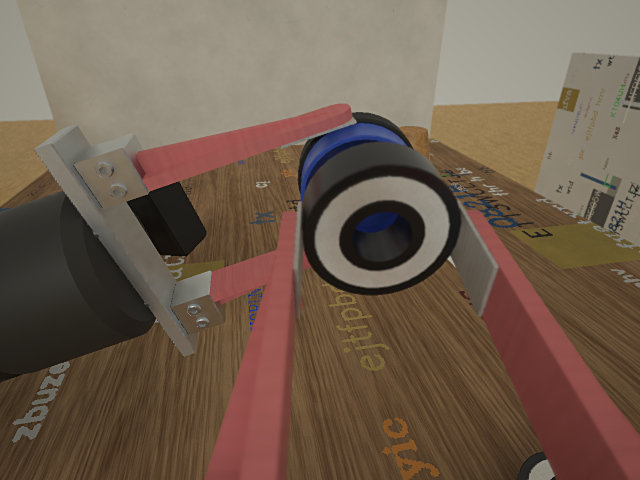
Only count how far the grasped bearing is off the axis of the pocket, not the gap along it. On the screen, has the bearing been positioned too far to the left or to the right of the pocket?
It has been positioned too far to the right.

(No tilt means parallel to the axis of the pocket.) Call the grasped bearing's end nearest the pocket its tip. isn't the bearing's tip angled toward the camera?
yes

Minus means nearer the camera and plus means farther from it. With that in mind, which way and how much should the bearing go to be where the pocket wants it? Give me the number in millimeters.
+8 mm
